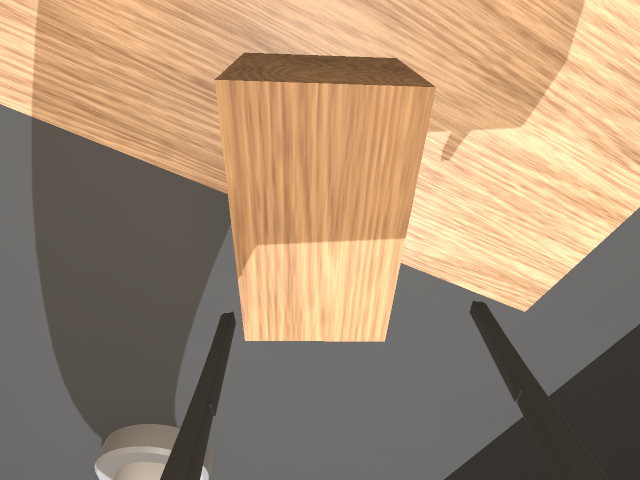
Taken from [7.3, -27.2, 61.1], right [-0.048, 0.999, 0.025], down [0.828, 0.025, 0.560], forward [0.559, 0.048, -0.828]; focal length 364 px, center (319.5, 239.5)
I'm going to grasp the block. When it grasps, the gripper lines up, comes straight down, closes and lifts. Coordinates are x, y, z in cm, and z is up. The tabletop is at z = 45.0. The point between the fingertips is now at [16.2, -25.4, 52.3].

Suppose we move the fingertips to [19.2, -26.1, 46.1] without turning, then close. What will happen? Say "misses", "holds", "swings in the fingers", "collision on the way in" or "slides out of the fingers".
holds

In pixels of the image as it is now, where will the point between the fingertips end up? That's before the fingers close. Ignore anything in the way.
[321, 268]

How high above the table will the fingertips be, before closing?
1.1 cm
